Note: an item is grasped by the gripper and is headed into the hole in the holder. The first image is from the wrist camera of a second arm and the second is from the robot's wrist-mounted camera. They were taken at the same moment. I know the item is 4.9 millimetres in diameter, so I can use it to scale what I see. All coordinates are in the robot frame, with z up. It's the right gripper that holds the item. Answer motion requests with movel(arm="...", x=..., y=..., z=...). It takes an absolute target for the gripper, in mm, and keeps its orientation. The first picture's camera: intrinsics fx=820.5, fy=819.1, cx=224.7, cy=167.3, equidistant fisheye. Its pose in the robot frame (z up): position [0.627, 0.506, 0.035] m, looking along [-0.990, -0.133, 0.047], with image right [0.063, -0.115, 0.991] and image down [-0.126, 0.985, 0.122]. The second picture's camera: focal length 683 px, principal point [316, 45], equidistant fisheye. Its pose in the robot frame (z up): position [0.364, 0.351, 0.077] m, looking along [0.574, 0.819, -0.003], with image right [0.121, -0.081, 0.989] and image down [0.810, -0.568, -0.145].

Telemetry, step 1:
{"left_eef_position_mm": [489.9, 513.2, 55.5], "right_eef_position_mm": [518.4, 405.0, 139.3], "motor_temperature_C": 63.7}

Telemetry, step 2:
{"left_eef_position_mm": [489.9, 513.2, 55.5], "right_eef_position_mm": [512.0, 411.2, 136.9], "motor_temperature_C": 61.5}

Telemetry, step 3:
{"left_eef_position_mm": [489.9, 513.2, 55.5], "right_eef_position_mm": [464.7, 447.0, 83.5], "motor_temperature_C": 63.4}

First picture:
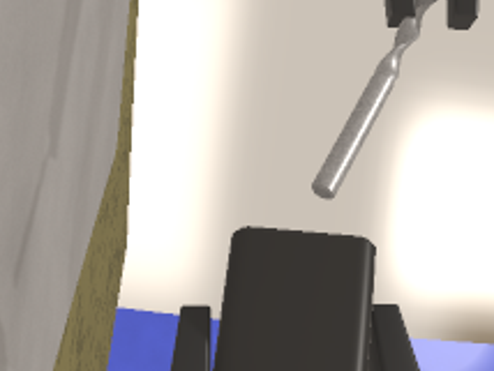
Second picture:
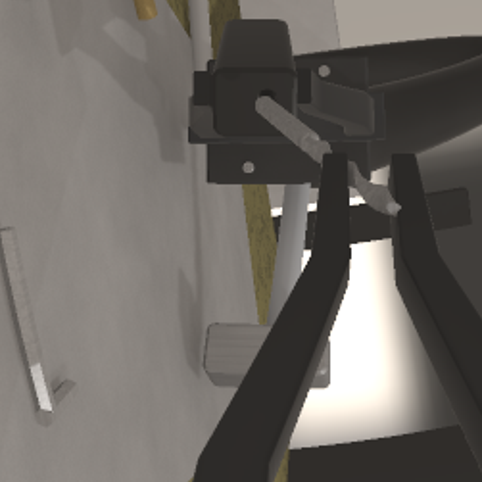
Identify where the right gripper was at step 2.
[512.0, 411.2, 136.9]

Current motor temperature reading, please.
63.4 C

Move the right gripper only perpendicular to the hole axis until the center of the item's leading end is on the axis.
movel(arm="right", x=467.8, y=445.9, z=84.2)
